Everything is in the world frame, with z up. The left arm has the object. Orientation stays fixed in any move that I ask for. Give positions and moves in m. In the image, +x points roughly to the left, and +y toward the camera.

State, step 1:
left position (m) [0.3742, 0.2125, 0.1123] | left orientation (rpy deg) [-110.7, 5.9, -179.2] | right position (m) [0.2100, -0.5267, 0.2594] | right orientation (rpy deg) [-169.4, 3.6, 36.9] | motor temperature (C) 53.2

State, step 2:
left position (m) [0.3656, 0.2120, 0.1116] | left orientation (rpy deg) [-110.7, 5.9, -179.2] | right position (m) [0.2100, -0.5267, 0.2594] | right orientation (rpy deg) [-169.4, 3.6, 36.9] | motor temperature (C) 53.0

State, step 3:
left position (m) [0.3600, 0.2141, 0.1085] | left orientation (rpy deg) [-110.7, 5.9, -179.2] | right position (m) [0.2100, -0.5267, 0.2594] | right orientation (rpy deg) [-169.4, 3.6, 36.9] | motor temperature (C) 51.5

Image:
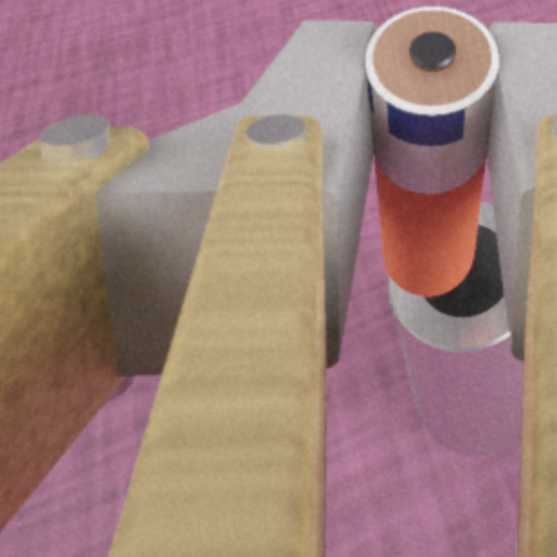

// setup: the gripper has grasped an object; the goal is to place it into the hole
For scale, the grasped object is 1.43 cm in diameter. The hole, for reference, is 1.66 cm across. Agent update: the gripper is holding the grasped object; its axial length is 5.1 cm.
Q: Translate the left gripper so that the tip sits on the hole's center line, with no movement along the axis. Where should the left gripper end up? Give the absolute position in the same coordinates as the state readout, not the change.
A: [0.3549, 0.2112, 0.1085]
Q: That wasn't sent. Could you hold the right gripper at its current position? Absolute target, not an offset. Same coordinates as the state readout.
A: [0.2100, -0.5267, 0.2594]
